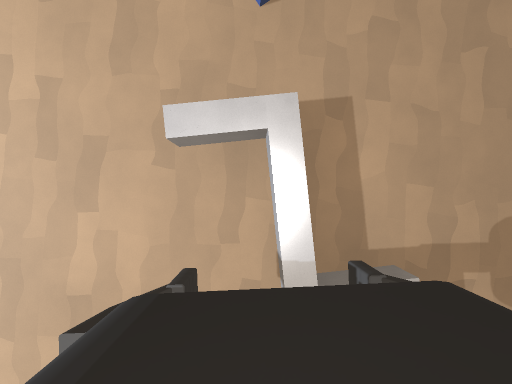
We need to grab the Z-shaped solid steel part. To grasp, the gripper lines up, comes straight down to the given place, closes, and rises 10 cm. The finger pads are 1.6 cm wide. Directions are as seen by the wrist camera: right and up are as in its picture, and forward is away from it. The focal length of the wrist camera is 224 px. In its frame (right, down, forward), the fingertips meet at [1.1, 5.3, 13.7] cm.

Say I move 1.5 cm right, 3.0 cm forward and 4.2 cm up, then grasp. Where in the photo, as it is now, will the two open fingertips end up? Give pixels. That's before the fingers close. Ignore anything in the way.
[228, 209] and [351, 204]

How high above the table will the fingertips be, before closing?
0.7 cm

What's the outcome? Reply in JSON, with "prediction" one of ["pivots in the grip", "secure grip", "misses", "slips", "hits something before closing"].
{"prediction": "secure grip"}

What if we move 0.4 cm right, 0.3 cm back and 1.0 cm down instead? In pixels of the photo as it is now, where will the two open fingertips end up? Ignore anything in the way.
[202, 301] and [356, 294]

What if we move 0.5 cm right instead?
[206, 282] and [356, 275]

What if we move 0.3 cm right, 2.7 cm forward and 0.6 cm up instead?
[210, 259] and [336, 253]

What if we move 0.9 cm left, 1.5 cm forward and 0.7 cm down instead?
[189, 285] and [325, 278]

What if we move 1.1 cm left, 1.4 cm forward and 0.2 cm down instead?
[186, 278] and [322, 271]
